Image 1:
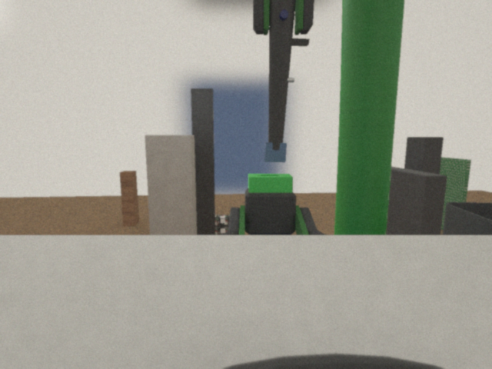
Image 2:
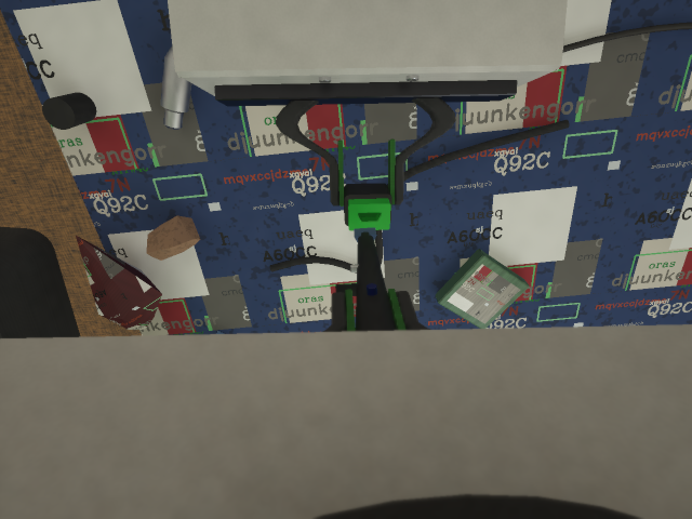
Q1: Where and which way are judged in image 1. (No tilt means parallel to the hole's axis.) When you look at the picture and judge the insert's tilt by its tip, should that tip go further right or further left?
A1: The tip should go further right.

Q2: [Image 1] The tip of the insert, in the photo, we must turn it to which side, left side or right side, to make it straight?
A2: right

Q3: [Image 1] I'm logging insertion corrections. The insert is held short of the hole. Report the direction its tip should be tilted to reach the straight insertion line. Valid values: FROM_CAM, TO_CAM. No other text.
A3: TO_CAM

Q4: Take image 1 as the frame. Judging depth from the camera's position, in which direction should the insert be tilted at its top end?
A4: Away from the camera's position

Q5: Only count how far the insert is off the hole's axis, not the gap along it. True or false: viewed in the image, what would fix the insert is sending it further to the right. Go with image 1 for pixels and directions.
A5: False

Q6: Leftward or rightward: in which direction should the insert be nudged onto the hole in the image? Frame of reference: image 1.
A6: Leftward

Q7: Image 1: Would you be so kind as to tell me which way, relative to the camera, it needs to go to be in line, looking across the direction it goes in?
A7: Toward the camera
